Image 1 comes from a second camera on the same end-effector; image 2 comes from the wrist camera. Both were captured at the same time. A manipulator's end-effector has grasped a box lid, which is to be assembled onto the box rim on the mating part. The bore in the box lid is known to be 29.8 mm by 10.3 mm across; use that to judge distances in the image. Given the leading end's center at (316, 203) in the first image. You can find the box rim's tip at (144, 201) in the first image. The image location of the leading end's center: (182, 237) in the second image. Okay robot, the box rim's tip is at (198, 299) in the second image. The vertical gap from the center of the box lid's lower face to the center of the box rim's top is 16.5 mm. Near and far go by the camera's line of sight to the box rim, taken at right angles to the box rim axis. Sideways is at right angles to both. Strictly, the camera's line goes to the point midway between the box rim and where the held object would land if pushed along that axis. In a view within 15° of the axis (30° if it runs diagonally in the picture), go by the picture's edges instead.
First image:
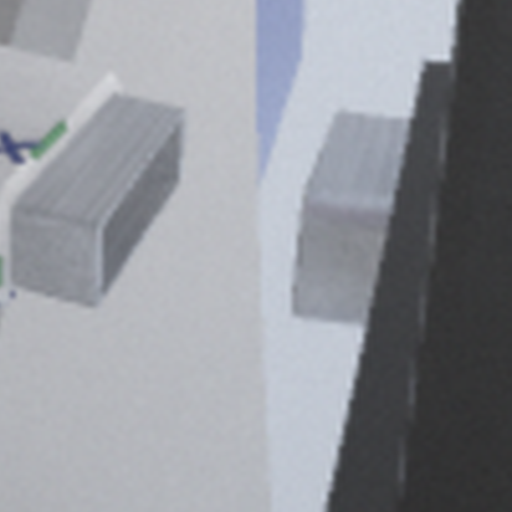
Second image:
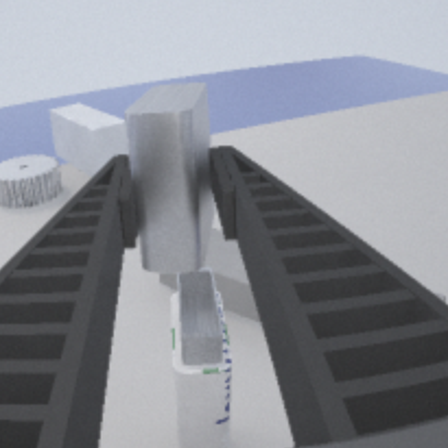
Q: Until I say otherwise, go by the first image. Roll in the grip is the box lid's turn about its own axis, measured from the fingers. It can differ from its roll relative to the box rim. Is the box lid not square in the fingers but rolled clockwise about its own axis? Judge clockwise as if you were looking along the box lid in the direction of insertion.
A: Yes
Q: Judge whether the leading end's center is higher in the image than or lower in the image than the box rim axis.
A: Higher
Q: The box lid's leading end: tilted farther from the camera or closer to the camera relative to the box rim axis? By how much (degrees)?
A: 2 degrees closer
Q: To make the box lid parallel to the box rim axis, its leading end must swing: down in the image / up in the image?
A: Up
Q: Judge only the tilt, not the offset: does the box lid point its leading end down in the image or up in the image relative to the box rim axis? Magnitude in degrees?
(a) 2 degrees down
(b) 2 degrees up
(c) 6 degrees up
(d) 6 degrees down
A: a
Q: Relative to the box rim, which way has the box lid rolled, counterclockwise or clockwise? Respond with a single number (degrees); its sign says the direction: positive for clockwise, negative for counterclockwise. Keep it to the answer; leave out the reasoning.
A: 11
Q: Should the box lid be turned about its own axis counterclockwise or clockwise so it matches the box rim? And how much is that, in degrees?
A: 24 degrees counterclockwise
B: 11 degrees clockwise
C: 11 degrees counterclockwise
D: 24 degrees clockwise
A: C
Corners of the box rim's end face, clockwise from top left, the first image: (188, 104), (183, 178), (94, 314), (96, 229)
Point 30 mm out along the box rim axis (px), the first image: (451, 258)
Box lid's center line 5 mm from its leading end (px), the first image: (368, 210)
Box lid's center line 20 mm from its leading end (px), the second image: (175, 153)
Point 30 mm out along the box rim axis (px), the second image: (193, 184)
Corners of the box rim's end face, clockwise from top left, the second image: (176, 268), (212, 266), (224, 336), (180, 339)
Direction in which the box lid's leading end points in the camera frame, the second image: [0.10, 0.94, 0.32]
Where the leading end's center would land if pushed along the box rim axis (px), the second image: (185, 297)
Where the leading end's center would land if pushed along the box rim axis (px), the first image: (150, 169)
